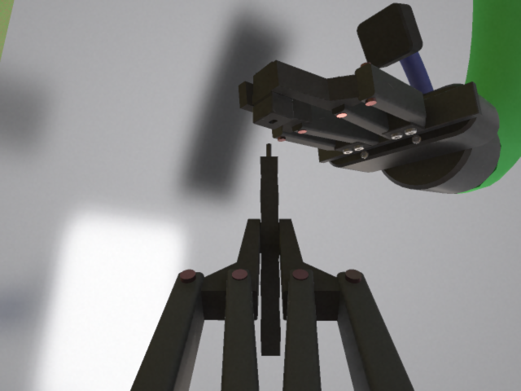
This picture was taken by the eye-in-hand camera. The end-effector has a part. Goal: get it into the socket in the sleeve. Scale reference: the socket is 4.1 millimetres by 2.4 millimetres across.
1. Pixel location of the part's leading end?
(268, 145)
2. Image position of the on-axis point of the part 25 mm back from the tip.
(269, 203)
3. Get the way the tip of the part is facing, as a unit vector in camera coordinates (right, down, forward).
[0.00, -0.97, 0.23]
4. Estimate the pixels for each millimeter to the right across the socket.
2.4
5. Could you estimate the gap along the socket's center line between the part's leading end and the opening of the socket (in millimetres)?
9.2
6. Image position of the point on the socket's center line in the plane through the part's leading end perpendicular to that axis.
(273, 142)
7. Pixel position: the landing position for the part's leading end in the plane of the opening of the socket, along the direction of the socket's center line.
(268, 124)
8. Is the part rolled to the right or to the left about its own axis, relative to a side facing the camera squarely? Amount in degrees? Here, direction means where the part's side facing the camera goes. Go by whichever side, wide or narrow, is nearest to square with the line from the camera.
Unclear from this view: somewhere between 29° left and 22° right. A closer look or another angle would help.
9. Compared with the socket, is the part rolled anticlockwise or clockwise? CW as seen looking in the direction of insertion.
anticlockwise
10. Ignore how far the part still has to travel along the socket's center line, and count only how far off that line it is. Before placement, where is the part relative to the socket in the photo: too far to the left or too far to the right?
It's too far to the left.
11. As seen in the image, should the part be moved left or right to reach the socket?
Right
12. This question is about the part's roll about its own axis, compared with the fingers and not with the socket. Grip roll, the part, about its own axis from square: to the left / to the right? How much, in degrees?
Hard to tell from this view: probably between 15° left and 36° right. I'd look again from closer, or from another side.
